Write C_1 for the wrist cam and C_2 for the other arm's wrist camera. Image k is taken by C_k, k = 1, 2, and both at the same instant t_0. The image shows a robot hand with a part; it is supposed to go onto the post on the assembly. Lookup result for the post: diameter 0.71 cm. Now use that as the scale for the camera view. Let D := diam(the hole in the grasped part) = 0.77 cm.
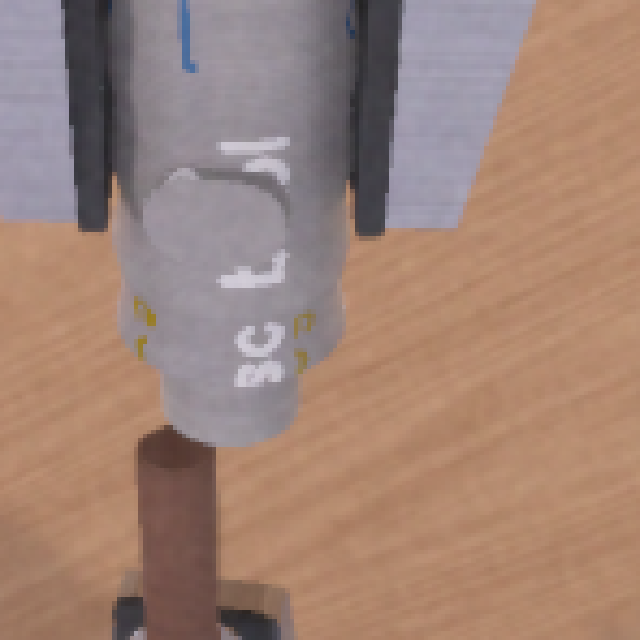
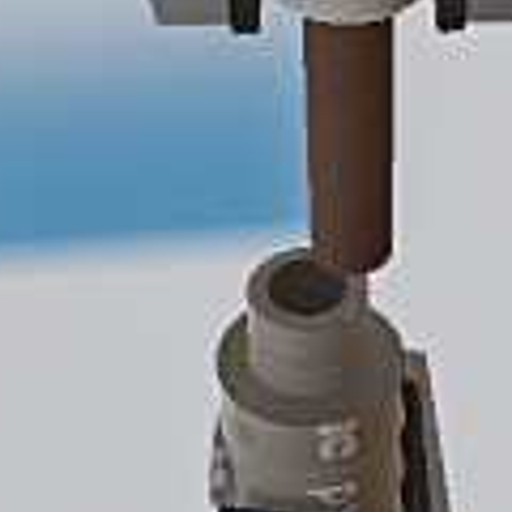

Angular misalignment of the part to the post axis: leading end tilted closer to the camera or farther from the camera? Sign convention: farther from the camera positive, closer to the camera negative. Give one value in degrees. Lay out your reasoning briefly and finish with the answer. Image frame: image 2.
Leading end at (307, 286)
30 mm back along its center line: (315, 497)
If it were straight, that would be at (316, 499)
The difference has a component of 2.7 px farther from the camera
At about 7.37 px/mm, that's 2.7 / 7.37 = 0.4 mm
Its back end leans asin(0.4 / 30) = 1° that way, so its leading end points closer to the camera
Answer: -1
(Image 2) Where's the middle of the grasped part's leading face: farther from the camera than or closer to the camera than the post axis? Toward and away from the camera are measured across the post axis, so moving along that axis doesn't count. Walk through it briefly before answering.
Image 2: leading end at (307, 286), post at (352, 252)
Image 1: leading end at (231, 404), post at (175, 447)
Let g be the gap along the axis, d the offset away from image 2's camera, and s the offset to the right in image 2
s ≈ -4.0 mm
In image 2 it looks 3.0 mm out along the axis: 0.75 g - 0.66 d - 0.01 s = 3.0
In image 1 it looks 4.6 mm across the axis (right is positive): 0.97 d + 0.25 s = 4.6
Solving: g = 9.0 mm, d = 5.8 mm
Answer: Farther
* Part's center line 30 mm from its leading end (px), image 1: (233, 83)
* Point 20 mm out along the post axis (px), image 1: (169, 260)
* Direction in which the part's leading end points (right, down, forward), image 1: [-0.06, 0.74, 0.67]
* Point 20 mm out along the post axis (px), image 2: (354, 411)
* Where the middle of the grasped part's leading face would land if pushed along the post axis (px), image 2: (304, 210)
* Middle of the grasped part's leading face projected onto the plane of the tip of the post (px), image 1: (231, 485)
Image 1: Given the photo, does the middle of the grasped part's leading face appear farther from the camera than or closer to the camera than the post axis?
Closer
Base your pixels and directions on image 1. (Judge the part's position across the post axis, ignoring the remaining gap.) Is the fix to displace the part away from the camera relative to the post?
Yes
